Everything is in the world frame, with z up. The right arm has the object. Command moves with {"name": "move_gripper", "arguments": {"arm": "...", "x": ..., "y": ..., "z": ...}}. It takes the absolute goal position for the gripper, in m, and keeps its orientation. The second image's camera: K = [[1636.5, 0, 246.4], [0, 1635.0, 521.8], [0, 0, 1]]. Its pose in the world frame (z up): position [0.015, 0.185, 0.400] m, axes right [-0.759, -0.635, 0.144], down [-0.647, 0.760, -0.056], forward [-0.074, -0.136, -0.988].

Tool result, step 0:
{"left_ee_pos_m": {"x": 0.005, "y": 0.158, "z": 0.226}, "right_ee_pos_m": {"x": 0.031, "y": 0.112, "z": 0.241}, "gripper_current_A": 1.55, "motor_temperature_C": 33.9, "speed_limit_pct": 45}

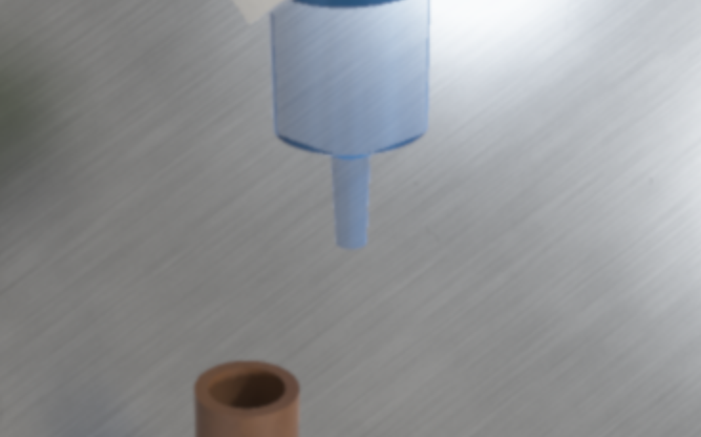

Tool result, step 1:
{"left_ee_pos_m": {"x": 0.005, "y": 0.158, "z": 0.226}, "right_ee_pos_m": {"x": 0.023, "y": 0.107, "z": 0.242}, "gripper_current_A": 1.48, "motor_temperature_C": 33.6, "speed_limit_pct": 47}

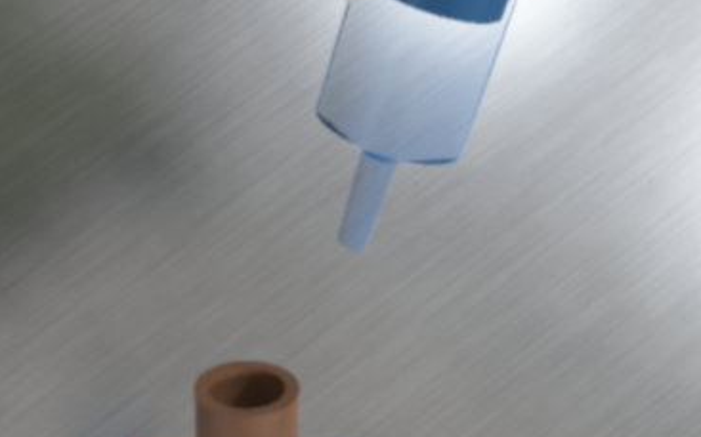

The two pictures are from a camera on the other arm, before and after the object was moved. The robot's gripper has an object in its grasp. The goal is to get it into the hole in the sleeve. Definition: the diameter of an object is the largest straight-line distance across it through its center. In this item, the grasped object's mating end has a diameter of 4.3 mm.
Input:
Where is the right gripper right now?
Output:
{"x": 0.023, "y": 0.107, "z": 0.242}
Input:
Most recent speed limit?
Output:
47%
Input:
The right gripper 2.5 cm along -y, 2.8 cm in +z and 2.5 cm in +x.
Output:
{"name": "move_gripper", "arguments": {"arm": "right", "x": 0.048, "y": 0.082, "z": 0.270}}
